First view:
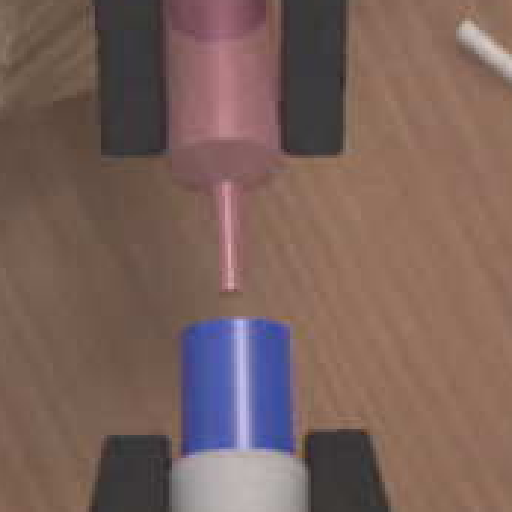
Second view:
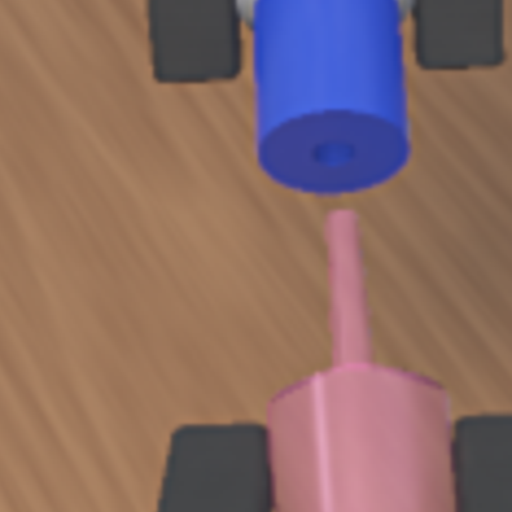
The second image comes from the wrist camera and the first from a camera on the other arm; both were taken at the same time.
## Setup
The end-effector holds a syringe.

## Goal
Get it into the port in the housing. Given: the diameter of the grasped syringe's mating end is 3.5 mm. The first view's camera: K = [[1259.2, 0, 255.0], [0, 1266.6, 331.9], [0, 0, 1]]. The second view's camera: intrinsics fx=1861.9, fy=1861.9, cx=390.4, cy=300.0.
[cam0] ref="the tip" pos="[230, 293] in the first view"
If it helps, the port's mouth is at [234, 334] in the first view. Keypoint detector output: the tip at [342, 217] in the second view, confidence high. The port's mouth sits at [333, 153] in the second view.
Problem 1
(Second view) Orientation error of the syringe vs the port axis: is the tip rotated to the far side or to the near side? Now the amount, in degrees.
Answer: Near side, 3.9°

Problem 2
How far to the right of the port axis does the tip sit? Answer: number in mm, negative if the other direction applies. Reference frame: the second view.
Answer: 0
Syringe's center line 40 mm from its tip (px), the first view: [217, 19]
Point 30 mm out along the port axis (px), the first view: [229, 110]
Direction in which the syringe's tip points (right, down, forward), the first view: [0.05, 0.93, -0.35]
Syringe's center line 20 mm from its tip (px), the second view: [359, 431]
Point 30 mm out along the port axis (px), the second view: [350, 466]
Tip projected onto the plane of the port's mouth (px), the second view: [339, 162]
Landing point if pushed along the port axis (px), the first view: [231, 338]
